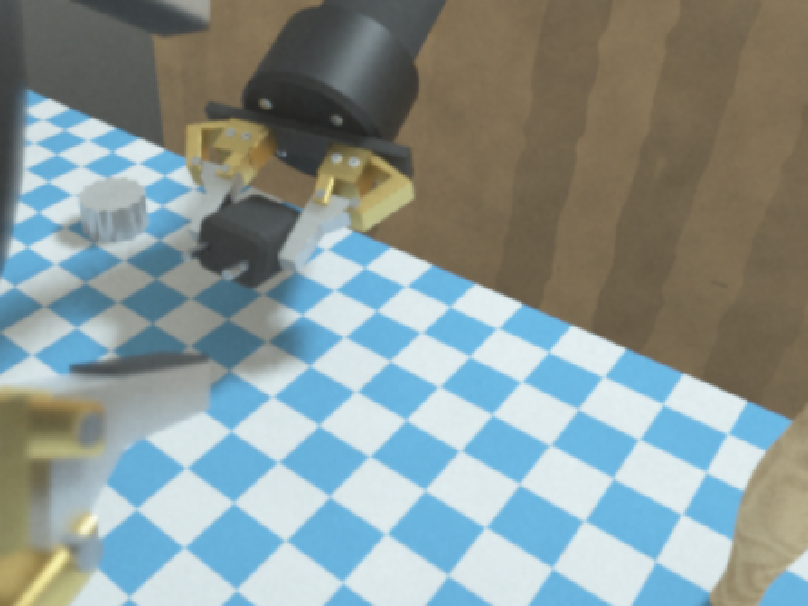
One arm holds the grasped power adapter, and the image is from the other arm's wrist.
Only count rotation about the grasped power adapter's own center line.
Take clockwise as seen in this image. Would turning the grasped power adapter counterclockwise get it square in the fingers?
Yes

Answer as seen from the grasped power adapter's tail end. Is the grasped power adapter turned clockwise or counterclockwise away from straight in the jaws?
Counterclockwise
